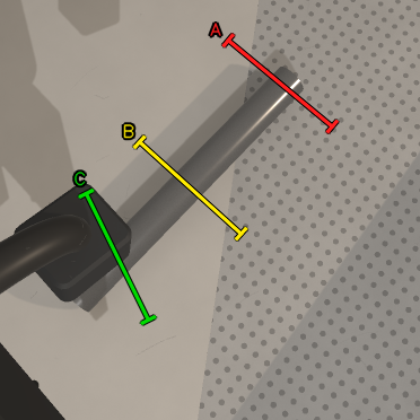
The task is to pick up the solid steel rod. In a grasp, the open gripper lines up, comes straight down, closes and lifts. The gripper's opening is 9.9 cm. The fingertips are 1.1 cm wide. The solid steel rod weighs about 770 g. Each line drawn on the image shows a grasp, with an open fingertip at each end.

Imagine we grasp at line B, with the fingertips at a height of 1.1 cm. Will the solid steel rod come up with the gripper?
Yes
